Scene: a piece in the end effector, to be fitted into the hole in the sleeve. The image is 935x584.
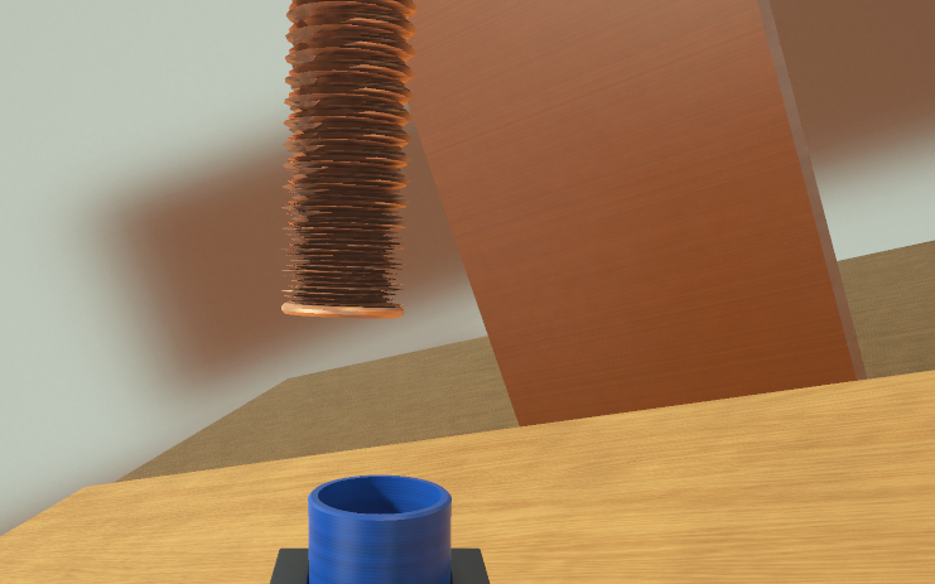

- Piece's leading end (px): (342, 314)
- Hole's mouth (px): (379, 494)
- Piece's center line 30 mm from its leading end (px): (350, 67)
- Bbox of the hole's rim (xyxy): [317, 476, 441, 514]
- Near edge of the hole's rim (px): (381, 514)
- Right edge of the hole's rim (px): (441, 493)
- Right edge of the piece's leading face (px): (400, 316)
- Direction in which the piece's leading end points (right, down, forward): [-0.03, 0.99, 0.12]
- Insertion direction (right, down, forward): [0.00, 0.98, 0.18]
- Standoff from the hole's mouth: 26 mm
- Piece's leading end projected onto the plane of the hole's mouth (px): (344, 514)

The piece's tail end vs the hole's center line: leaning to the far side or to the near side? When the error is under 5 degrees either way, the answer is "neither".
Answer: neither

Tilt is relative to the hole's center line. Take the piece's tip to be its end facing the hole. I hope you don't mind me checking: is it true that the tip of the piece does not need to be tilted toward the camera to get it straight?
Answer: Yes

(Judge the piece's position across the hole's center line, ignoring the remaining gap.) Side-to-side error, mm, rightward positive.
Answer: -5 mm

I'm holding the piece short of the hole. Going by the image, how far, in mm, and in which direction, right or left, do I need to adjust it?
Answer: 5 mm, right

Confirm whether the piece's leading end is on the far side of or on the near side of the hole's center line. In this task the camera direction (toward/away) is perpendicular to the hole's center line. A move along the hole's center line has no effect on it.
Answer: Near side

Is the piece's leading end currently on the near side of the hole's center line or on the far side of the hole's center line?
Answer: Near side

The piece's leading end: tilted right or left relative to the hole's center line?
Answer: Left

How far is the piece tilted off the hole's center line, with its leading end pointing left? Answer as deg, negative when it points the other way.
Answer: 2.1
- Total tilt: 4.2 degrees
